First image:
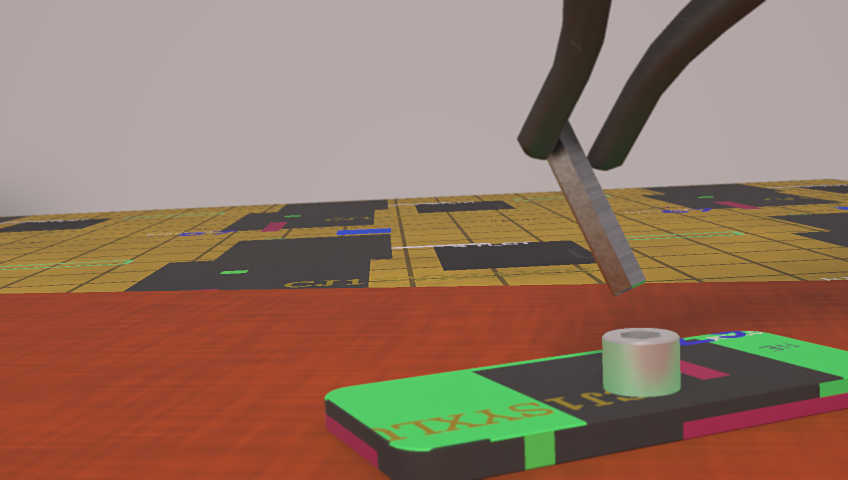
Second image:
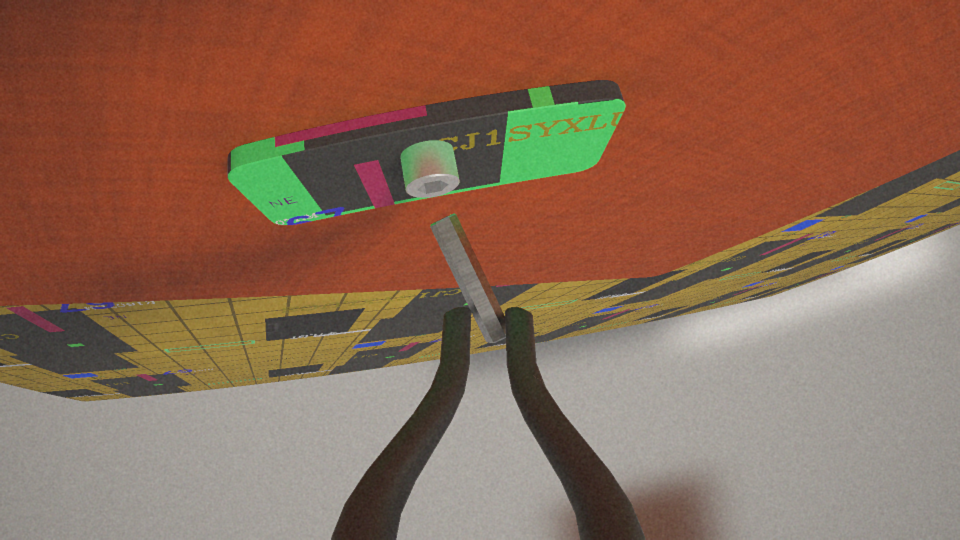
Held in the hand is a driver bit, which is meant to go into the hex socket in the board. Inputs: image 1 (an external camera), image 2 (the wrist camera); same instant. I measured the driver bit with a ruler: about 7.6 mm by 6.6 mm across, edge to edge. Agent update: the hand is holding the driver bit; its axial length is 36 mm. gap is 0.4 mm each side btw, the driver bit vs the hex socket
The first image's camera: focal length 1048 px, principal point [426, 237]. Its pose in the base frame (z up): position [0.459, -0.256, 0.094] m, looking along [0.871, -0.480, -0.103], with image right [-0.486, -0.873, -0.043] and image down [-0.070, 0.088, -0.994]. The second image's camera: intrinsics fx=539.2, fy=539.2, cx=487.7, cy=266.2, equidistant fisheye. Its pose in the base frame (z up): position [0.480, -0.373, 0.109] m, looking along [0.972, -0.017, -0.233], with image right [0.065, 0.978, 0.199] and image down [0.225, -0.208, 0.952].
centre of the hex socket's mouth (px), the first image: [640, 334]
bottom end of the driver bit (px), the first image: [630, 289]
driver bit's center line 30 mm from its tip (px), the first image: [561, 149]
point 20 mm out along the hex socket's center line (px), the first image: [638, 229]
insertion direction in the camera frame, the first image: [0.04, 0.99, 0.10]
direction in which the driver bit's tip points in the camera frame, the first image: [0.42, 0.90, -0.12]
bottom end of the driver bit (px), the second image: [442, 218]
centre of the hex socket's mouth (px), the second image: [432, 187]
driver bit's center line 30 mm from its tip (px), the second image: [490, 319]
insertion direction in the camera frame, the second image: [-0.20, -0.95, 0.23]
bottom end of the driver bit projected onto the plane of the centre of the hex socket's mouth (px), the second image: [436, 189]
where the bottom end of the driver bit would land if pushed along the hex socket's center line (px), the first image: [631, 333]
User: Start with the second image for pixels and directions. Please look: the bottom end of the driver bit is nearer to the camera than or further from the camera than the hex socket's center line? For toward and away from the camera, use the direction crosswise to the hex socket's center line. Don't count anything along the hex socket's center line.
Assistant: further
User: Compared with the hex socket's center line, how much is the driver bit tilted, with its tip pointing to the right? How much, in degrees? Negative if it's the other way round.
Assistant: -15.0
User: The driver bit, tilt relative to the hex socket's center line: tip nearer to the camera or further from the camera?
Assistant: nearer
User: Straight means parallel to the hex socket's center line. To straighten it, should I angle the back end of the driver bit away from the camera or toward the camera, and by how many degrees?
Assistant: Toward the camera, 21.2 degrees
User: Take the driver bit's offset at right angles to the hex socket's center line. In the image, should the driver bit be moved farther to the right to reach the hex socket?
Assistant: No
